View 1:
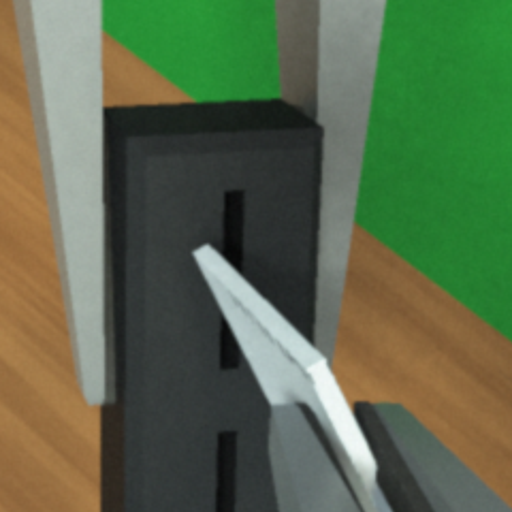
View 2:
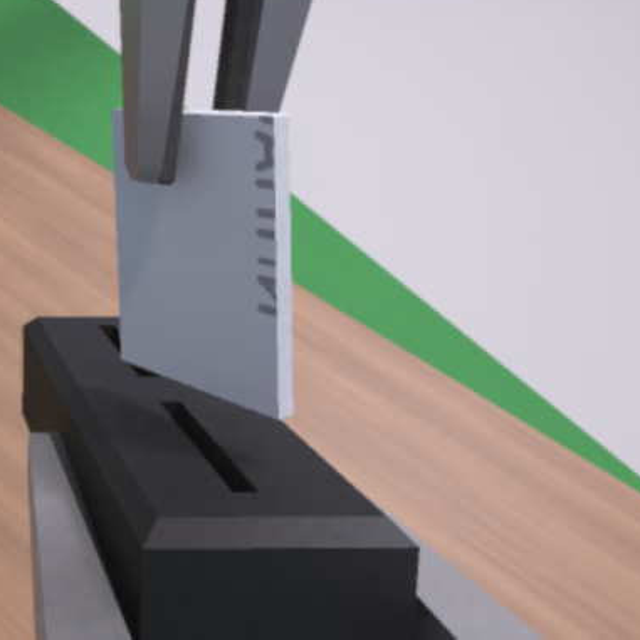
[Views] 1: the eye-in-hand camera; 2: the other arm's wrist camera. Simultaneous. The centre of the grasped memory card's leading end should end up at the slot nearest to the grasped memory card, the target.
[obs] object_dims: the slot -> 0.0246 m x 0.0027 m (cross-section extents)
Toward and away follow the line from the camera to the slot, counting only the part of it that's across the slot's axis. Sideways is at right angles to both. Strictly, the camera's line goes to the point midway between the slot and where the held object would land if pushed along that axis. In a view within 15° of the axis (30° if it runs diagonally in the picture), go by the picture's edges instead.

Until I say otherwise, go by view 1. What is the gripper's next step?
Tilt the grasped memory card's rear end 4 degrees left, pivoting on its leading end. Twist it 27 degrees clockwise, as seen from its rear end. Shift the grasped memory card 1 mm right and 4 mm up in the image. Then guide it straight in.

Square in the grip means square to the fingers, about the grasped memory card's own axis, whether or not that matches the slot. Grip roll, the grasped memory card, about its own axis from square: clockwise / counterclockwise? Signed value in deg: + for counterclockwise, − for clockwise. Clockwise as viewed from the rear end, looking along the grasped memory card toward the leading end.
27

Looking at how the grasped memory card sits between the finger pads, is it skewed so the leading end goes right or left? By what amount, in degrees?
Left, 10 degrees

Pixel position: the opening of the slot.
(231, 281)

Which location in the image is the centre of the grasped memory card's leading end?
(239, 325)

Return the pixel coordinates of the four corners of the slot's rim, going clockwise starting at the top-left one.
(223, 190), (244, 189), (239, 368), (219, 370)

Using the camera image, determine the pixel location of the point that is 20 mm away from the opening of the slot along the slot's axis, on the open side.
(288, 351)

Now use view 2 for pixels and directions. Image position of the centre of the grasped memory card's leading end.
(199, 386)

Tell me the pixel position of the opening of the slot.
(203, 441)

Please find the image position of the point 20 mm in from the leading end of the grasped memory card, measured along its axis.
(194, 216)

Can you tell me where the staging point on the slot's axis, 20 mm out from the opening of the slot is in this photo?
(209, 267)

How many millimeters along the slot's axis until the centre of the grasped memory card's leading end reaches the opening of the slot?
5 mm

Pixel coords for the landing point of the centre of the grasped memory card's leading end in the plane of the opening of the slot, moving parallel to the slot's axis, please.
(197, 428)

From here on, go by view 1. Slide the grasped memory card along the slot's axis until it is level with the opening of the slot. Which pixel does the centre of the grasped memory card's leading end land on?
(226, 308)
